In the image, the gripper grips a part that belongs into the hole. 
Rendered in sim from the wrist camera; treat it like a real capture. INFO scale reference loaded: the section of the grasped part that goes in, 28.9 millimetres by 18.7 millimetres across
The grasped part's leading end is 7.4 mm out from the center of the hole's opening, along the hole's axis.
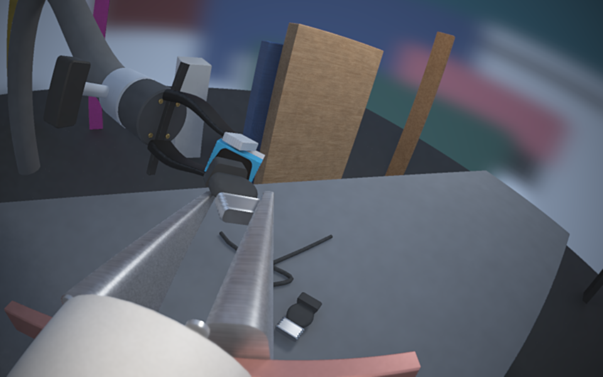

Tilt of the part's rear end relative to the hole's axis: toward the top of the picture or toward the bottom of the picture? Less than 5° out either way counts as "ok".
Down
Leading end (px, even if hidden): (225, 170)
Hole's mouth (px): (231, 167)
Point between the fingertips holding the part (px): (239, 193)
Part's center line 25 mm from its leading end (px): (232, 187)
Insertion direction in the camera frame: [0.00, -0.34, 0.94]
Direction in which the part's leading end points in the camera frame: [-0.41, -0.48, 0.78]
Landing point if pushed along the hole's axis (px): (227, 167)
